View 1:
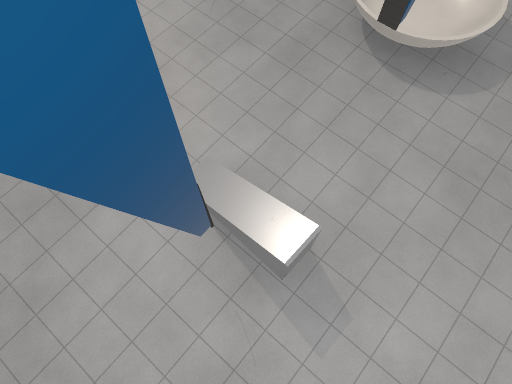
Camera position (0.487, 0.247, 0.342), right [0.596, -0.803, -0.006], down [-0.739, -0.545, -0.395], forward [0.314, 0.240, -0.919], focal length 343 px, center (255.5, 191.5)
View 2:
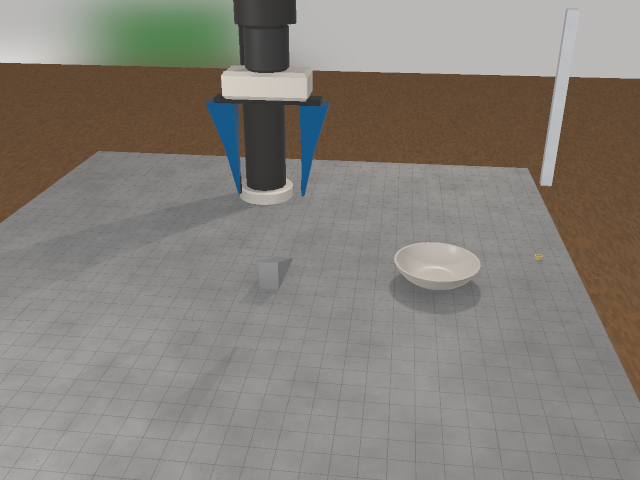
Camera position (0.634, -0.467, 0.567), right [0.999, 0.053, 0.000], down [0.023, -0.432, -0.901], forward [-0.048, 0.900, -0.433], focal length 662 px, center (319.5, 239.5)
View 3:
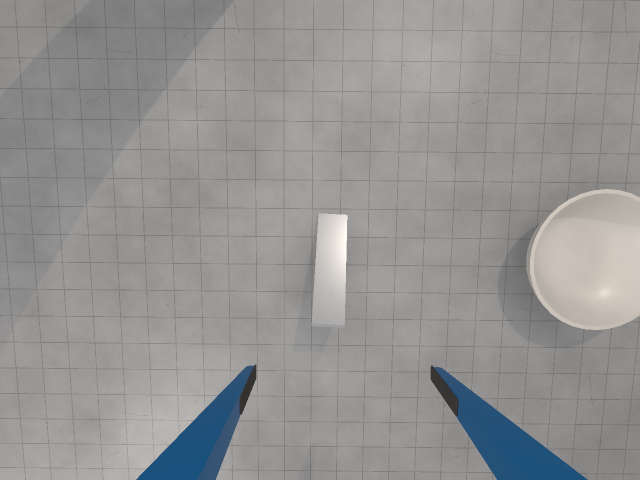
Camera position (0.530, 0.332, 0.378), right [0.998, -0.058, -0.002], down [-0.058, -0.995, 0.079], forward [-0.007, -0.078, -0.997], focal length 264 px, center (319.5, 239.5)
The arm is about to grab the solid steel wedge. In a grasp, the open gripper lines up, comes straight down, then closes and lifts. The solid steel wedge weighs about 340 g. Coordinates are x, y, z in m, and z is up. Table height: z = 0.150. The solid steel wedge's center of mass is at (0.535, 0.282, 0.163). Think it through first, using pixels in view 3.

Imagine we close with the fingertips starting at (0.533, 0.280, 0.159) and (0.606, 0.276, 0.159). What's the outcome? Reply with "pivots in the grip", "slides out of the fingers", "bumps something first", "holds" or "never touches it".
Open fingertips: (326, 280) and (413, 281)
Their height above the table: 0.009 m
Way in: a finger hits the solid steel wedge at (326, 289).
Answer: bumps something first
